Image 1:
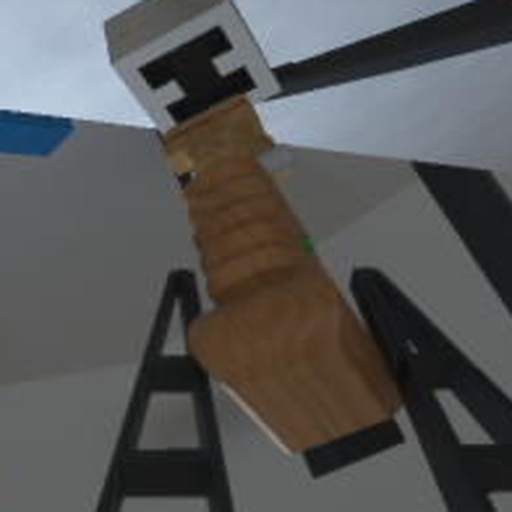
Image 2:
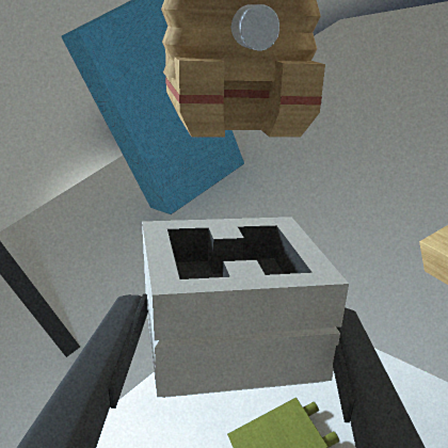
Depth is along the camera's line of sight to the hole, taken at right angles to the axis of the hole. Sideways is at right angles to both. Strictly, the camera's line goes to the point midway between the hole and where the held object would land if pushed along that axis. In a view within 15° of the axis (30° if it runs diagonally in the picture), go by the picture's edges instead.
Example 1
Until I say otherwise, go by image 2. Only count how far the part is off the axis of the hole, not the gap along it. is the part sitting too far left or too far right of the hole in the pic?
too far left
